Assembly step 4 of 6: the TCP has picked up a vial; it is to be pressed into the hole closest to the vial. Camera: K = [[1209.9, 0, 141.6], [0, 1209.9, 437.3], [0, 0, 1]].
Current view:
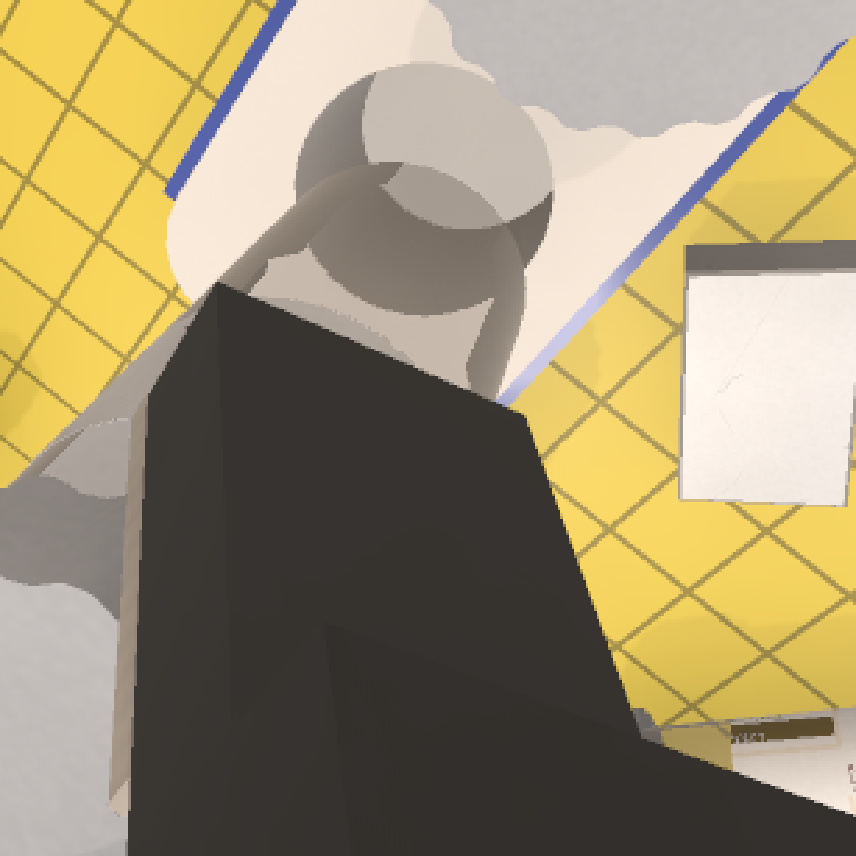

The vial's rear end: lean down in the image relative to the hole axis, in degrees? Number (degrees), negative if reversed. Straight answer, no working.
0
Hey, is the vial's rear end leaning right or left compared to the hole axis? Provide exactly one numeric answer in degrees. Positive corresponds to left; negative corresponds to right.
0
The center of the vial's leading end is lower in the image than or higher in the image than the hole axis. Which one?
lower
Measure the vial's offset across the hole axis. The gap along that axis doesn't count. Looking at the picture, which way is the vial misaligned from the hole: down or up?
Down
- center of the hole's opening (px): (418, 195)
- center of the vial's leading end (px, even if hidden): (392, 288)
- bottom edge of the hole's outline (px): (405, 314)
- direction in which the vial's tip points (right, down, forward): [0.38, -0.43, 0.82]
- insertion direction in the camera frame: [0.38, -0.43, 0.82]
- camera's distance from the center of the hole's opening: 16.2 cm
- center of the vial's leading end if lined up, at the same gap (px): (375, 255)
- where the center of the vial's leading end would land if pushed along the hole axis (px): (433, 223)
